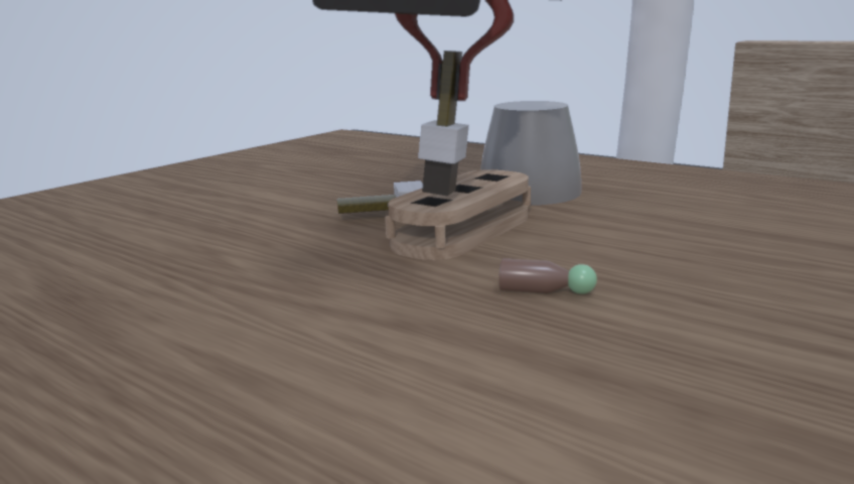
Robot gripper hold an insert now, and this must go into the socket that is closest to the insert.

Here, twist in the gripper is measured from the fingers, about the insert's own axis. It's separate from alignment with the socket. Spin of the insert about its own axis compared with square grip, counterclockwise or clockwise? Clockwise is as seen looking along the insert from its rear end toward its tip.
Clockwise
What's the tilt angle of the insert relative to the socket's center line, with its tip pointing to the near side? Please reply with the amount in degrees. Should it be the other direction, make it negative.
1
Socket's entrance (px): [431, 201]
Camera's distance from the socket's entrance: 37.3 cm
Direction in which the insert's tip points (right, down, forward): [-0.10, 0.95, 0.29]
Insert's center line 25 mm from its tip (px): [443, 143]
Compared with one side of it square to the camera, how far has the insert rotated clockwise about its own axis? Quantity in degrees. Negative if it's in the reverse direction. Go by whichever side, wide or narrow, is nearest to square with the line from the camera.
15
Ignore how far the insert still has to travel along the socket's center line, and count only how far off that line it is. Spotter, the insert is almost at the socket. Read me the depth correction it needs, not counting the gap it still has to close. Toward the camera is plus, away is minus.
-3.8 mm
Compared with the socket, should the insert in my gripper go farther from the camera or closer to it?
It should go farther from the camera.
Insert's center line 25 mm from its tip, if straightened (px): [437, 143]
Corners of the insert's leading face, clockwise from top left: [422, 192], [430, 187], [454, 191], [447, 196]
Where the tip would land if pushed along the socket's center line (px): [439, 203]
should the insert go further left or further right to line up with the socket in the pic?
further left
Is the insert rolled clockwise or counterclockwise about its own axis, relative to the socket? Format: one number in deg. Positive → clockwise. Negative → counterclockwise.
-18
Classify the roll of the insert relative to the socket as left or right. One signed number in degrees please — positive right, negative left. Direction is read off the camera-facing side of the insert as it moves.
18
